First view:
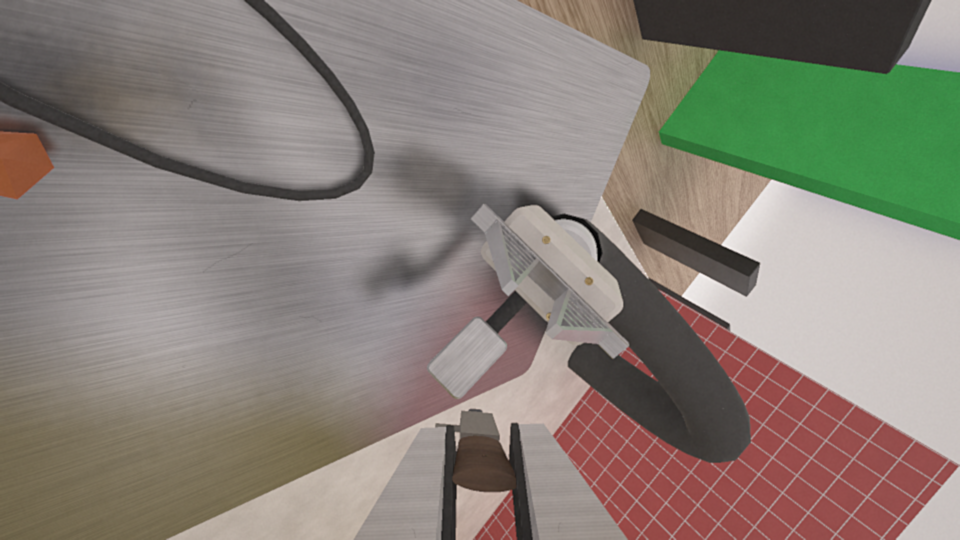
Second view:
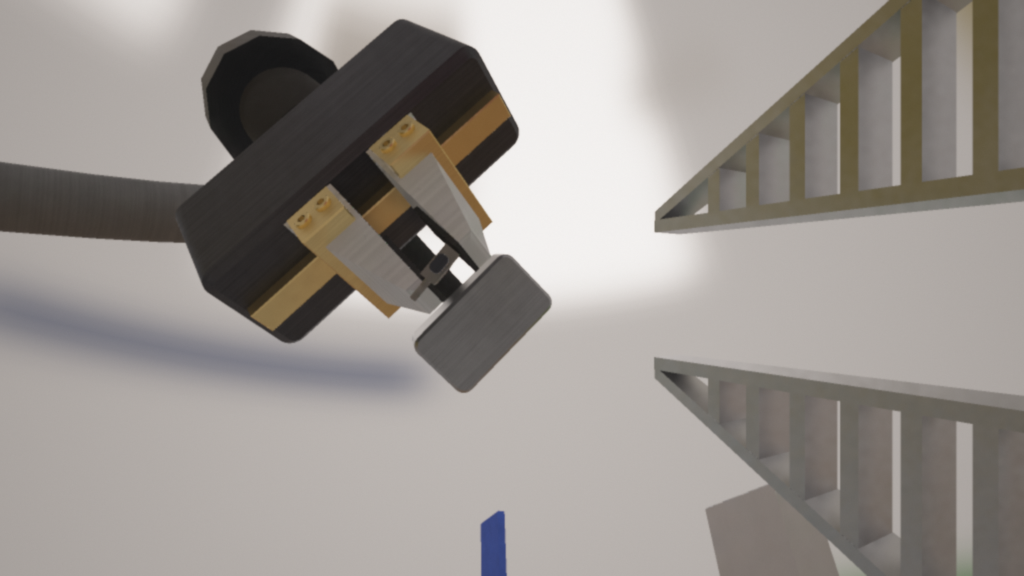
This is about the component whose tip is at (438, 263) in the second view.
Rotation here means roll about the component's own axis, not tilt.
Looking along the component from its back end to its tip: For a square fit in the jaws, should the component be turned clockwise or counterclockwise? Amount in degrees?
counterclockwise, 7 degrees

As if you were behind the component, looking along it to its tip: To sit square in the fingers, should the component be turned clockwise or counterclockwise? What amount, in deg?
counterclockwise, 7 degrees
